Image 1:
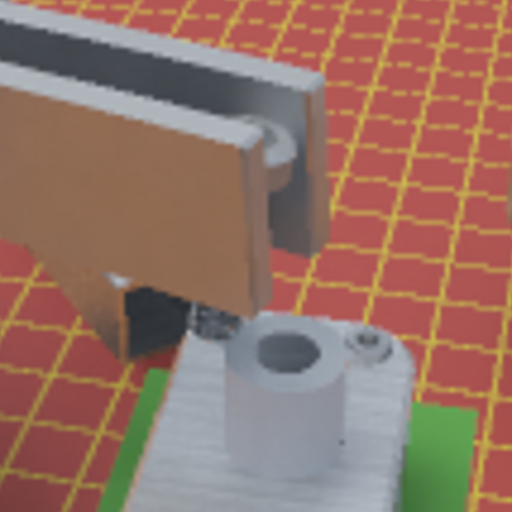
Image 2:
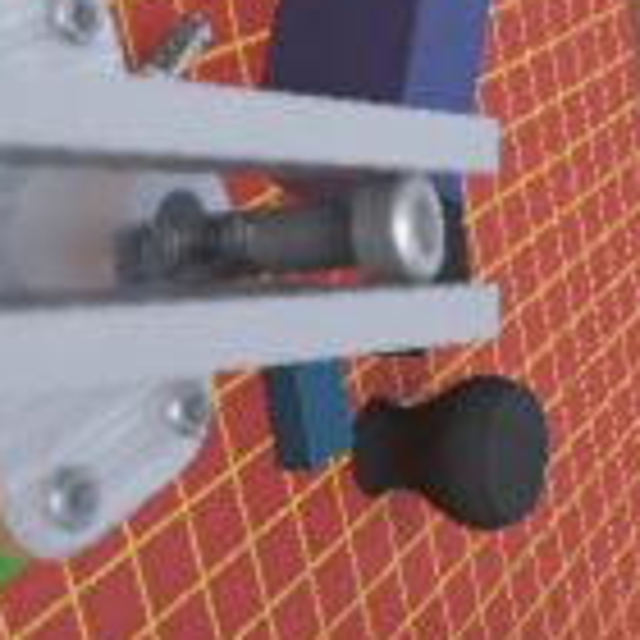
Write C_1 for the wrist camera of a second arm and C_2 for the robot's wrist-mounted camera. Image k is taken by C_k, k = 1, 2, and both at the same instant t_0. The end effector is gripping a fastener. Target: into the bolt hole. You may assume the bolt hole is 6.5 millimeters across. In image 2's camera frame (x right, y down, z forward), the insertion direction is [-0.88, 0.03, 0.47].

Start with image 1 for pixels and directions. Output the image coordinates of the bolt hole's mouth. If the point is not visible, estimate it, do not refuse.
[286, 352]
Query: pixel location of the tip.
[212, 327]
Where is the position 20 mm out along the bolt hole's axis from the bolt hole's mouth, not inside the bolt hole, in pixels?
[292, 179]
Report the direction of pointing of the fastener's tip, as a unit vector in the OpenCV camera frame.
[-0.16, 0.73, 0.67]
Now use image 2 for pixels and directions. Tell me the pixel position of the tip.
[124, 256]
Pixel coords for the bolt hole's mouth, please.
[182, 232]
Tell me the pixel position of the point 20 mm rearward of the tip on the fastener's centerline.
[386, 229]
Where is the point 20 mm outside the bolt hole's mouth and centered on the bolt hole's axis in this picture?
[411, 224]
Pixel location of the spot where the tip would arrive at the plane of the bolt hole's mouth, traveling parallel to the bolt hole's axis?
[113, 256]
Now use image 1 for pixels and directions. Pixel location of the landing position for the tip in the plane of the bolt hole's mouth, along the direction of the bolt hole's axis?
[212, 336]
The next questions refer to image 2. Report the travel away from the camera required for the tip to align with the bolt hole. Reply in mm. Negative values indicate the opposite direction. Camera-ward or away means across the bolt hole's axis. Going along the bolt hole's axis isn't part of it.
7.5
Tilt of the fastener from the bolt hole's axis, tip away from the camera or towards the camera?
towards
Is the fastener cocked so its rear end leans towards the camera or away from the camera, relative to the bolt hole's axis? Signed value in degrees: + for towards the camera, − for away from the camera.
-9
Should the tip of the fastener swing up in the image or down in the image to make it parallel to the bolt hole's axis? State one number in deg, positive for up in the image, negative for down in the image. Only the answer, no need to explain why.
4
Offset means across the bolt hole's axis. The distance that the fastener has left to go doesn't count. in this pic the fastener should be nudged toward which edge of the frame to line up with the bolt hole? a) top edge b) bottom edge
a
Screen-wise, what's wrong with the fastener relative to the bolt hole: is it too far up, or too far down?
It's too far down on the screen.
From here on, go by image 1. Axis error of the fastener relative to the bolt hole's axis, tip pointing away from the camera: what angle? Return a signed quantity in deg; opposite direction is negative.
1
